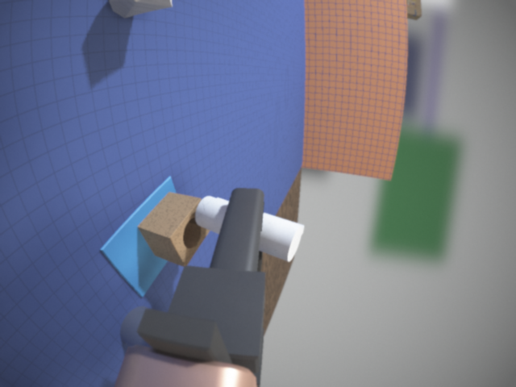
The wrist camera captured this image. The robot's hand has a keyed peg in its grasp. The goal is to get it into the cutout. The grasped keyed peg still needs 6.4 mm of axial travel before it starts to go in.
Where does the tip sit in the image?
(205, 211)
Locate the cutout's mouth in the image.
(193, 233)
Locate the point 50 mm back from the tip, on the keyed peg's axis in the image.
(271, 235)
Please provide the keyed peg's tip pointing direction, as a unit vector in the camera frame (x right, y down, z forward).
[-0.88, -0.26, 0.40]
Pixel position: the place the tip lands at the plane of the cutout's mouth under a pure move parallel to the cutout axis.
(198, 209)
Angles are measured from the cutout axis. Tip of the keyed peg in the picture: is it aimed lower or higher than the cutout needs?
higher
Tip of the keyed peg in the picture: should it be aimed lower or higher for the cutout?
lower
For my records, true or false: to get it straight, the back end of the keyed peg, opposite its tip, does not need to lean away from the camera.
False
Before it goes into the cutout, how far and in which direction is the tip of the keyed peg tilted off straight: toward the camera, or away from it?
4° away from the camera
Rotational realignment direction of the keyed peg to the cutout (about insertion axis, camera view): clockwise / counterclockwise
counterclockwise
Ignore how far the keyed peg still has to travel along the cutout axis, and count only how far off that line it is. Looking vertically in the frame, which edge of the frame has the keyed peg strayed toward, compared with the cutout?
The top edge
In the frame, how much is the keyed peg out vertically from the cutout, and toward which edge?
17.0 mm, toward the top edge
